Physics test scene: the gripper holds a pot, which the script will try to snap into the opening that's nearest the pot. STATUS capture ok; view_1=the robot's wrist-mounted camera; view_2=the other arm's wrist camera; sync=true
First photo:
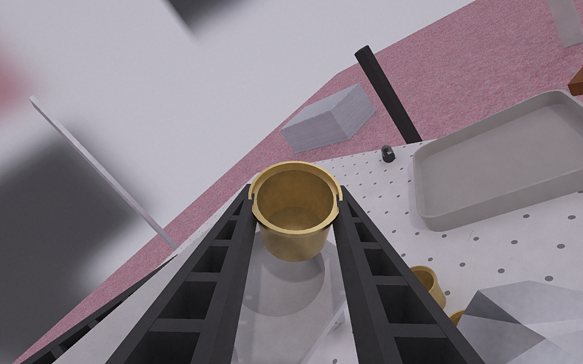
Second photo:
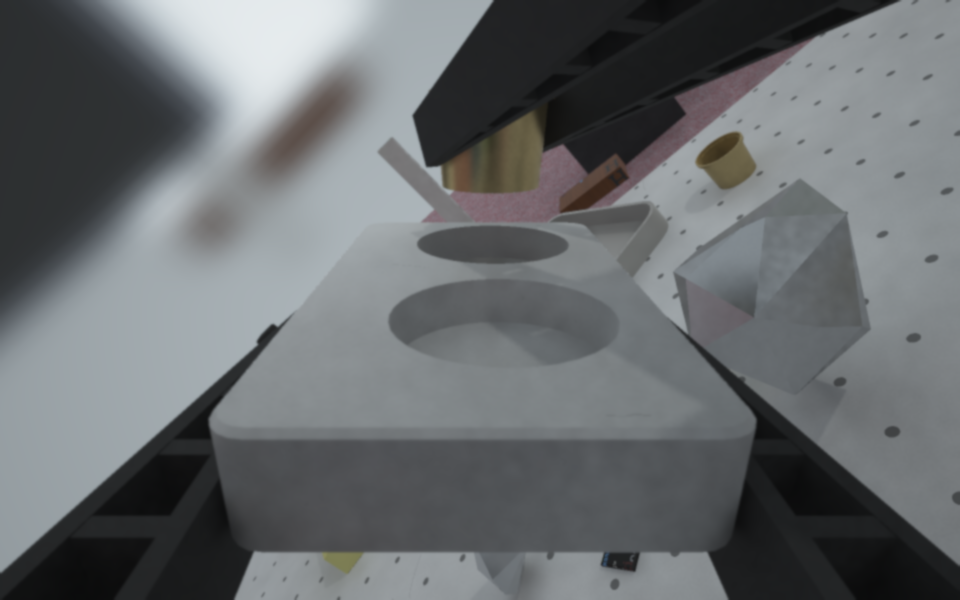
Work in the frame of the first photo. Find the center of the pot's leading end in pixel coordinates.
[294, 232]
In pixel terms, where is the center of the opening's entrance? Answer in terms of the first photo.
[277, 267]
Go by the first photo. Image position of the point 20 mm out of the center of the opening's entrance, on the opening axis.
[275, 240]
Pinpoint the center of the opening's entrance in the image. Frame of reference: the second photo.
[492, 242]
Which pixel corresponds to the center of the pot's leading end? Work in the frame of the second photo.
[490, 185]
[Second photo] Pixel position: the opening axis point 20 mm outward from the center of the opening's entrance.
[493, 155]
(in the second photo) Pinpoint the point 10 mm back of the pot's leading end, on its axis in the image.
[490, 143]
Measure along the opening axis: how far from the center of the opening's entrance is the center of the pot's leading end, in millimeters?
11.8 mm
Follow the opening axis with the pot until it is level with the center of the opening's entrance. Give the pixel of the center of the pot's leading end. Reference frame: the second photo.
[489, 232]
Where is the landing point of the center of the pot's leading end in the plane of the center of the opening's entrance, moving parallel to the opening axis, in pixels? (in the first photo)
[293, 248]
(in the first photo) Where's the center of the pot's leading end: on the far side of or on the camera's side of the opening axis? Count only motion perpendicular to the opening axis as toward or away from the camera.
Far side
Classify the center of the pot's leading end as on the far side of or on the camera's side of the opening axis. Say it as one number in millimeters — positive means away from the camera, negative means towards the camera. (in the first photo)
8.2
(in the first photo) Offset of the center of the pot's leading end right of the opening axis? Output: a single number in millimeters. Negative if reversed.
6.4
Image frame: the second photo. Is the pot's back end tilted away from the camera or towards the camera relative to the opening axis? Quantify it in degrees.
0°
